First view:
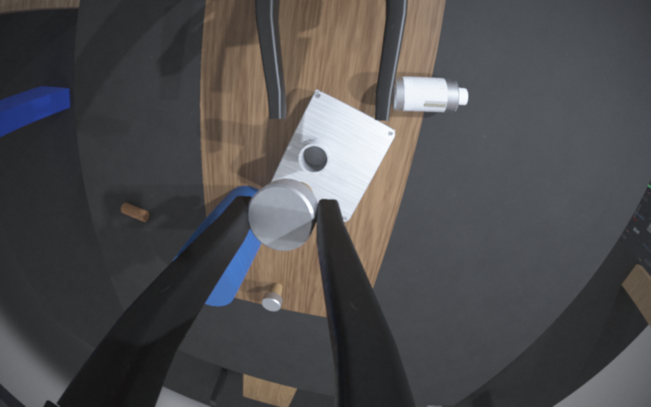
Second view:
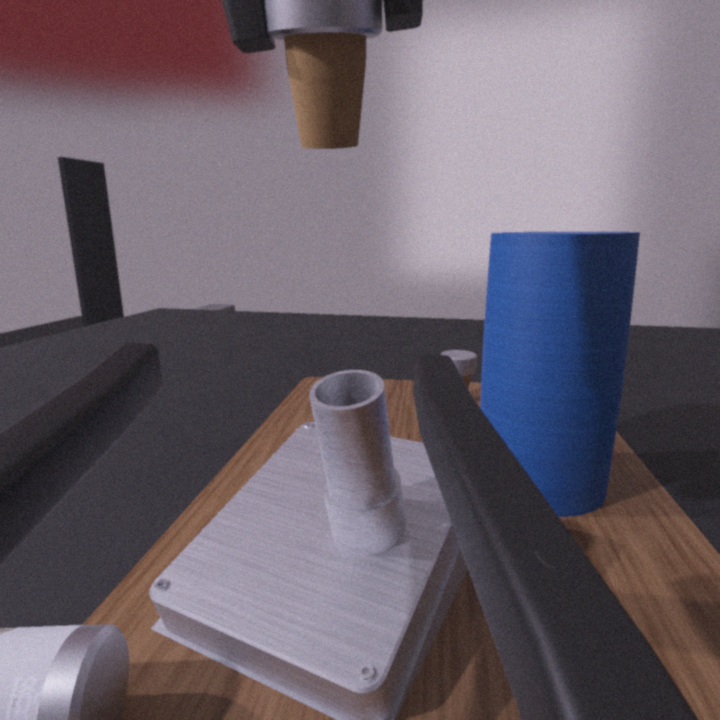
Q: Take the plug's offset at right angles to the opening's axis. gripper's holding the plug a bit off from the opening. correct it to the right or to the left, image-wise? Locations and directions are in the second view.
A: to the left
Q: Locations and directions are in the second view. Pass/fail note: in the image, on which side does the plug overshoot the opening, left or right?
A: Right
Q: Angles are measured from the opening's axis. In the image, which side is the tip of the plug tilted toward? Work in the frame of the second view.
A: Left
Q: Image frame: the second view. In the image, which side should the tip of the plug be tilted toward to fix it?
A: Right
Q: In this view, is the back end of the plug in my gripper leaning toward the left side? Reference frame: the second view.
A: No
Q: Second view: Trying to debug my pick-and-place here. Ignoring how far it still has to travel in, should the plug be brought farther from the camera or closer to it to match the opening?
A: Closer
